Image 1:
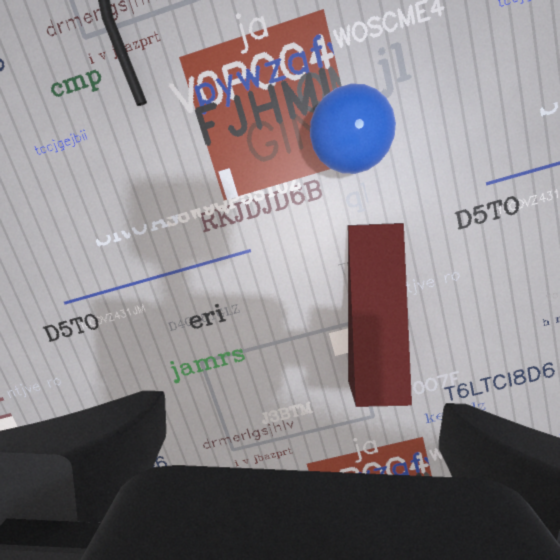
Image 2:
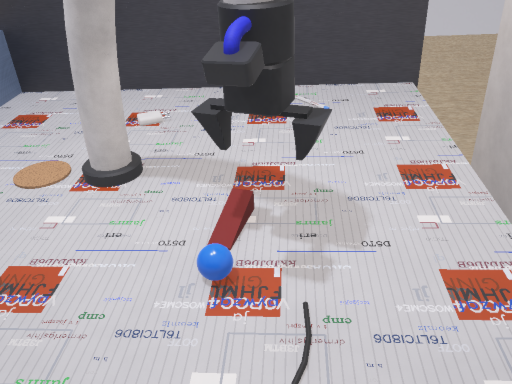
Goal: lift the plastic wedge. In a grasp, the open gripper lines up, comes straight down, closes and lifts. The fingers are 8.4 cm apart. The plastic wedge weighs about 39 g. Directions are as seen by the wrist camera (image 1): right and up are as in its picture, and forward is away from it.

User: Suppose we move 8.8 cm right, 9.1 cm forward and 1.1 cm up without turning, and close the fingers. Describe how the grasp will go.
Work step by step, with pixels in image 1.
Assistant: Open fingertips: (378, 335) and (535, 341)
Their height above the table: 1.4 cm
Way in: a finger hits the plastic wedge at (379, 350).
Answer: A finger hits the plastic wedge on the way in.
